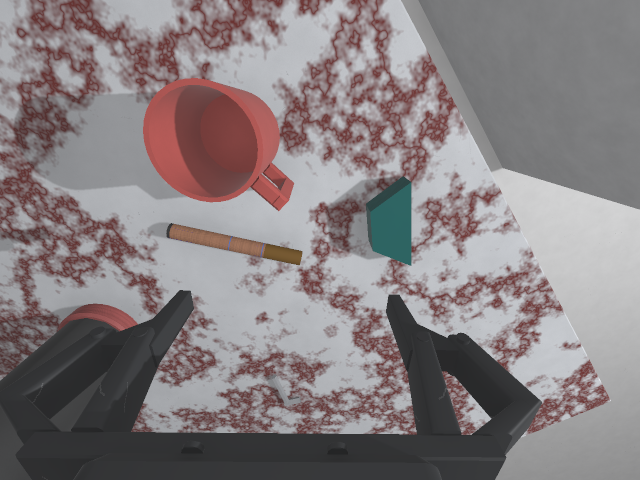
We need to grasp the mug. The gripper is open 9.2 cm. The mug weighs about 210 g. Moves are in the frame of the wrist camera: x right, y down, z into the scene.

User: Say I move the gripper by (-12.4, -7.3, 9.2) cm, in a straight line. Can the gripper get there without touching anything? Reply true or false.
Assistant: false
